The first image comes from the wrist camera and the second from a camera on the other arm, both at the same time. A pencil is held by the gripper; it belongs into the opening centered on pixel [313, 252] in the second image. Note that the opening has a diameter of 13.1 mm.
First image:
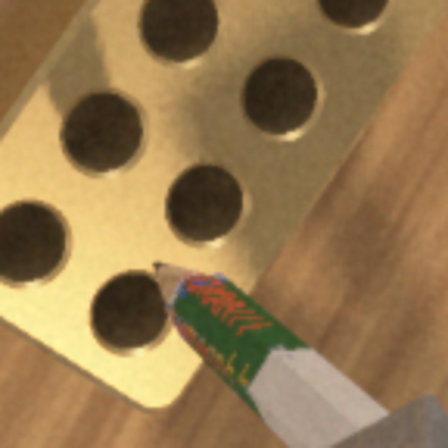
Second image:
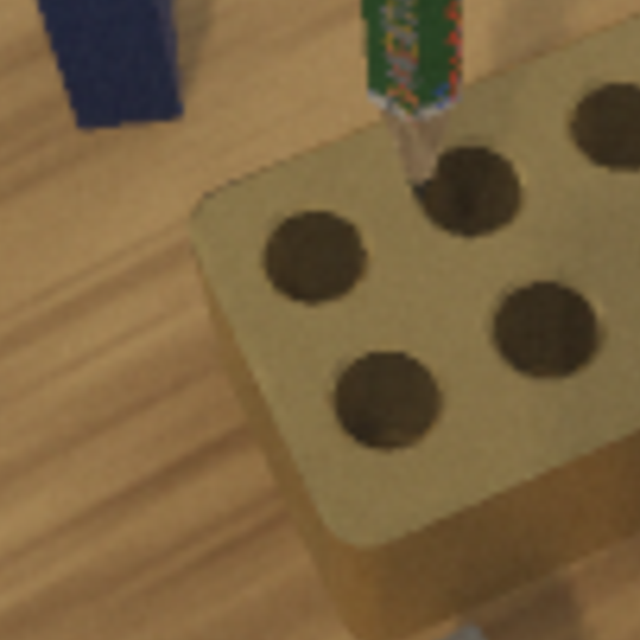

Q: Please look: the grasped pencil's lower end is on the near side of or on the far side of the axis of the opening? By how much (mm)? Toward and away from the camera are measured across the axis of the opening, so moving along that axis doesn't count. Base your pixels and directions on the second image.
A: 7 mm to the near side
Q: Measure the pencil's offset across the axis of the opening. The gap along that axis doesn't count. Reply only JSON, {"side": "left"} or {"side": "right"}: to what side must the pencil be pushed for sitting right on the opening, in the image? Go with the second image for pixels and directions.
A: {"side": "left"}
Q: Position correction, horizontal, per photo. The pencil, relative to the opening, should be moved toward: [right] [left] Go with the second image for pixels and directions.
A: Left
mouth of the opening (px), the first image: (27, 244)
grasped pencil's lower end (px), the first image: (156, 264)
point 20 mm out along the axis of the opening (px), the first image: (54, 276)
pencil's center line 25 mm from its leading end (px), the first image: (204, 309)
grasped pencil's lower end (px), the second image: (420, 196)
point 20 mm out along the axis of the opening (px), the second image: (301, 168)
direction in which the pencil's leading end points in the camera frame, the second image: [0.04, 0.40, 0.91]
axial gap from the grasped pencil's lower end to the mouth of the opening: 23 mm
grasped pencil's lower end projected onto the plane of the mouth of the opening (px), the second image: (424, 292)
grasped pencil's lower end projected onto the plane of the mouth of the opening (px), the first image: (117, 229)
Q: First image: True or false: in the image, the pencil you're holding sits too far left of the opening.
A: False
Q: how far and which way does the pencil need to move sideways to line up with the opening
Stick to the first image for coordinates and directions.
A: 15 mm left
